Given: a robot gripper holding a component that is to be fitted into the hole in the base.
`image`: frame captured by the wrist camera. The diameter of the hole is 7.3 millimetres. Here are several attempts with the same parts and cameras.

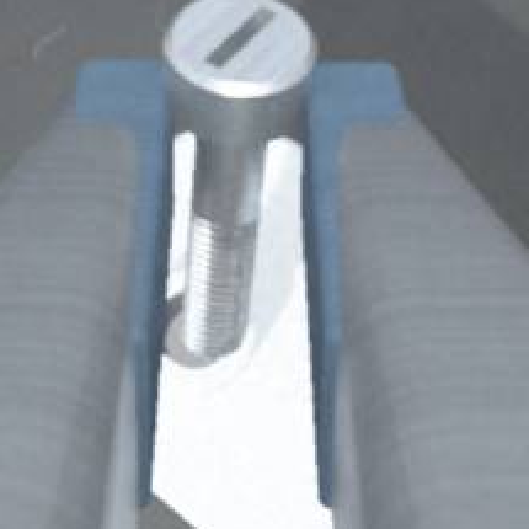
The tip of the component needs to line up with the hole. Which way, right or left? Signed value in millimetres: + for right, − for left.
-2
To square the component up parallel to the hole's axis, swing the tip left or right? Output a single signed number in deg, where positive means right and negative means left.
+4
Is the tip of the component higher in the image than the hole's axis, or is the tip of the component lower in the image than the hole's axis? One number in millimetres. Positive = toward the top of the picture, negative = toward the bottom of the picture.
-1
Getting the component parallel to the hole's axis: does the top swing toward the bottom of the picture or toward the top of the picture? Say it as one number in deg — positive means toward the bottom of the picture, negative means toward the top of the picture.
+33
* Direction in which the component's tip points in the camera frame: [-0.08, 0.78, 0.62]

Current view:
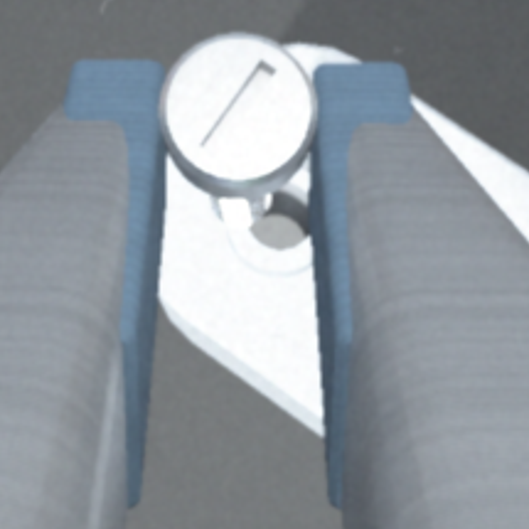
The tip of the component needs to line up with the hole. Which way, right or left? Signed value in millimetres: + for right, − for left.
+4
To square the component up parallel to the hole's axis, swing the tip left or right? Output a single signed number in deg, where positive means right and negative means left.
0
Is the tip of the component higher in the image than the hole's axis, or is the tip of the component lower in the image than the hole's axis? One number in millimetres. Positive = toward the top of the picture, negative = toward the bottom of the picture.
0
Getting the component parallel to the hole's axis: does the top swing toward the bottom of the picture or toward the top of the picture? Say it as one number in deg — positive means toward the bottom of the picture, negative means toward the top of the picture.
0
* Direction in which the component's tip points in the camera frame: [-0.01, 0.33, 0.94]

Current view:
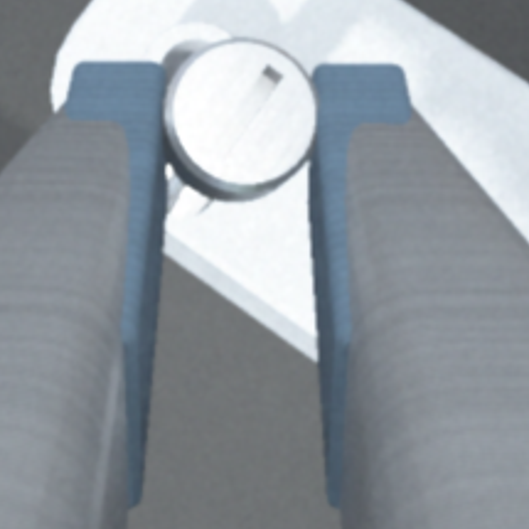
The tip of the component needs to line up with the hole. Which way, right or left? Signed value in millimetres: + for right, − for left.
+1
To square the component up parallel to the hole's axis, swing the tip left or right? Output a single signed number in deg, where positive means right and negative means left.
+9
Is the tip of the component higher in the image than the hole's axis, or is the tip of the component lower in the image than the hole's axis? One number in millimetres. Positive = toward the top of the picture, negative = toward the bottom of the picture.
-12
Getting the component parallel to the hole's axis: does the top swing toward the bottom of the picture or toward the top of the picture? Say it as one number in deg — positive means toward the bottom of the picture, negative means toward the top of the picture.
0
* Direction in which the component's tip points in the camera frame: [-0.17, 0.30, 0.94]

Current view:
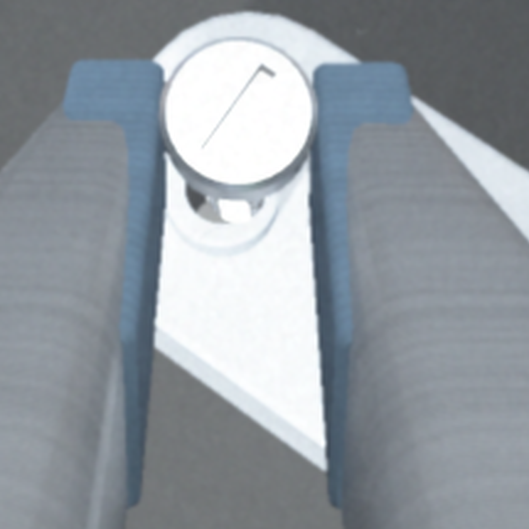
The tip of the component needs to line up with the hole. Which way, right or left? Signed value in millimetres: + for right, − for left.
-2
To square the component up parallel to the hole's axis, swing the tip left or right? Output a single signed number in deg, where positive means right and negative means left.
0
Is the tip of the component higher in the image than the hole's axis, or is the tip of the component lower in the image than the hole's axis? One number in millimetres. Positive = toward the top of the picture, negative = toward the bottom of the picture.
-1
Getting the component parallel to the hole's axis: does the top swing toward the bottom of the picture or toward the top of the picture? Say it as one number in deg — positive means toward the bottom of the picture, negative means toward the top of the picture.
-4
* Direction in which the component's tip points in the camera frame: [-0.01, 0.31, 0.95]

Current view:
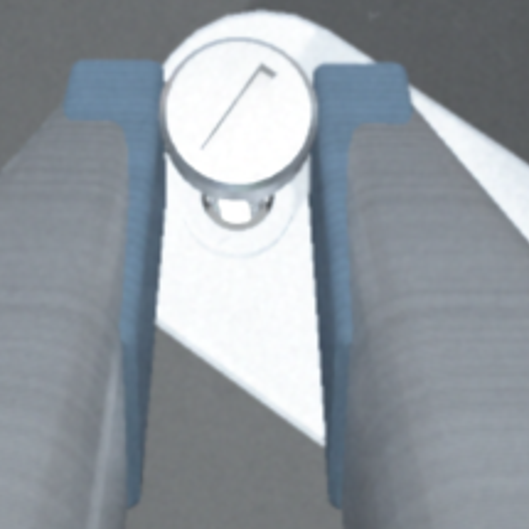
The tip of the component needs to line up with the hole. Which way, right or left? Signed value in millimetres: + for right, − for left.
0
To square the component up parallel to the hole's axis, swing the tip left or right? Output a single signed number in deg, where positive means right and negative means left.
0
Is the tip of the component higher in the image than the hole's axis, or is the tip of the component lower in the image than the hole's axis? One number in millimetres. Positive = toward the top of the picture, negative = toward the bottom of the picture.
0
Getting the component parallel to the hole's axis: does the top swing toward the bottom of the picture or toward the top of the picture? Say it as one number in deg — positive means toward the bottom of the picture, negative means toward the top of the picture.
0
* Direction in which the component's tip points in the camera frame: [-0.01, 0.31, 0.95]

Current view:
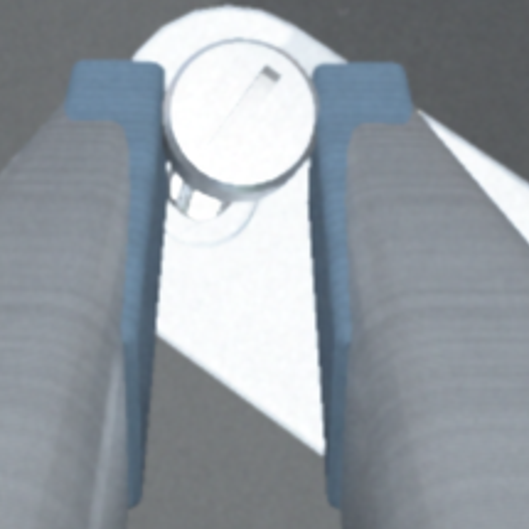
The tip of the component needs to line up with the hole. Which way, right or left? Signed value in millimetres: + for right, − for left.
0
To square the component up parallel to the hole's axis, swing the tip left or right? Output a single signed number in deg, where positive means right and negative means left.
+6
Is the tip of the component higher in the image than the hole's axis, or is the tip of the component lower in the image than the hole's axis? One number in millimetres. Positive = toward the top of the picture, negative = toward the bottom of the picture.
-1
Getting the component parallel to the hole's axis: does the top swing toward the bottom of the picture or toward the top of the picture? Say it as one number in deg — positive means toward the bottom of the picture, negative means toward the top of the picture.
-1
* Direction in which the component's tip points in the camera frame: [-0.12, 0.30, 0.95]

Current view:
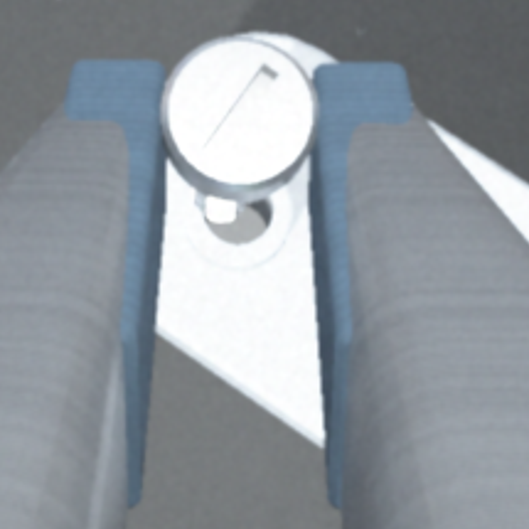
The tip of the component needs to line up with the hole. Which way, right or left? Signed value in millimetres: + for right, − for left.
+2
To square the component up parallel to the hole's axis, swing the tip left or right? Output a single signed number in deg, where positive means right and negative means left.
+2
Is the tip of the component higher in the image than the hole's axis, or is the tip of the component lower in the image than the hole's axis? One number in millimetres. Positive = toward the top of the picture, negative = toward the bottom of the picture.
0
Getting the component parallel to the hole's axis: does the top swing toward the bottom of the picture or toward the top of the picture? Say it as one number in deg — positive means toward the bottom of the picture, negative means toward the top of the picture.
0
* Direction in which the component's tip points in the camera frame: [-0.06, 0.31, 0.95]

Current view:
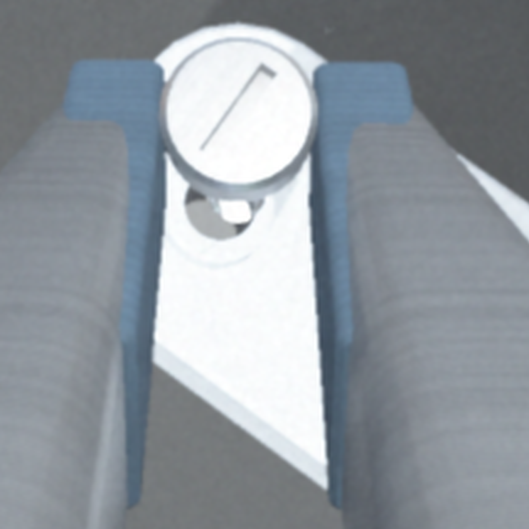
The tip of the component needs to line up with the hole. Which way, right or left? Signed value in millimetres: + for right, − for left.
-1
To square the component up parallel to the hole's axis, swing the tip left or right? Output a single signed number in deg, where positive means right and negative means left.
-6
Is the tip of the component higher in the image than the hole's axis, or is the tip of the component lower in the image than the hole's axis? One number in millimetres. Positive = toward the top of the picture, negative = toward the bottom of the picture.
+1
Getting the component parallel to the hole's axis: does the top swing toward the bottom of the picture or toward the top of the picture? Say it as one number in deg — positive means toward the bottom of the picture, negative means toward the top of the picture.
0
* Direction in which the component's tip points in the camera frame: [-0.01, 0.31, 0.95]
